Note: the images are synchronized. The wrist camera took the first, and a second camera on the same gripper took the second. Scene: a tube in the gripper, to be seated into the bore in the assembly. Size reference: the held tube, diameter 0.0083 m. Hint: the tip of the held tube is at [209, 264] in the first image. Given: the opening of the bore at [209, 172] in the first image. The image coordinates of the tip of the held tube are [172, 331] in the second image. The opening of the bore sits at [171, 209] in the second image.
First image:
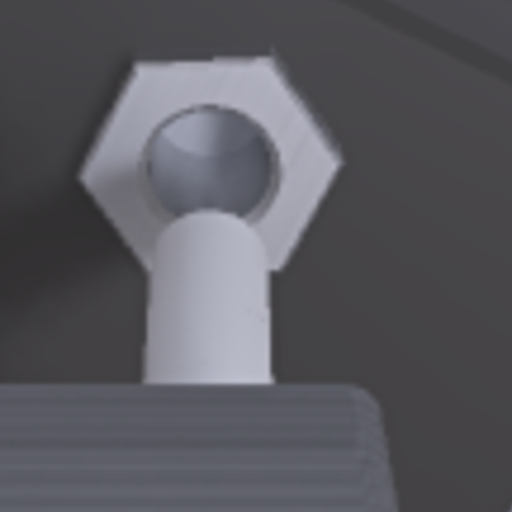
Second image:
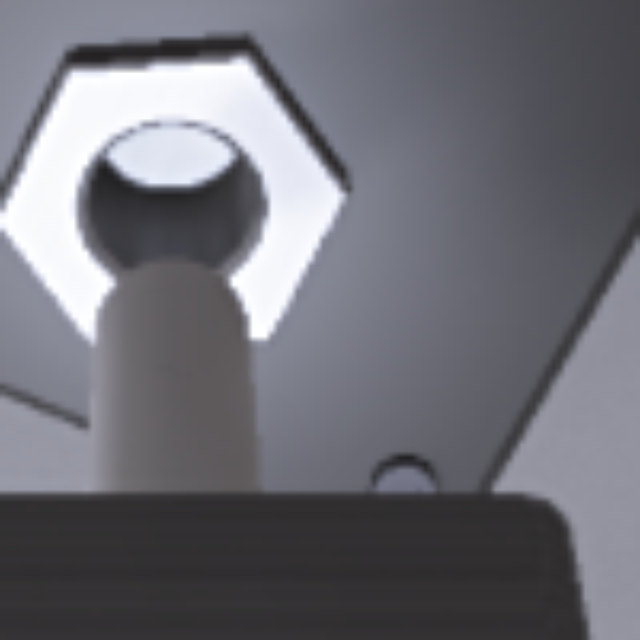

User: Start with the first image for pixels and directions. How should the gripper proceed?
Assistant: It's lined up and straight, so push it straight in.
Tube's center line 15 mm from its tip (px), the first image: [207, 358]
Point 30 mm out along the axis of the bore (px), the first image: [207, 344]
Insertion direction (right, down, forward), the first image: [0.03, -0.46, 0.89]
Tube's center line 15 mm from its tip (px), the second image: [173, 458]
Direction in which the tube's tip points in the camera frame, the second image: [-0.03, -0.46, 0.89]
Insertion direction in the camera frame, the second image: [-0.03, -0.46, 0.89]
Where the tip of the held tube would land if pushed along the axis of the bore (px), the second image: [170, 208]
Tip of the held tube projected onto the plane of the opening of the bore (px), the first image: [210, 173]
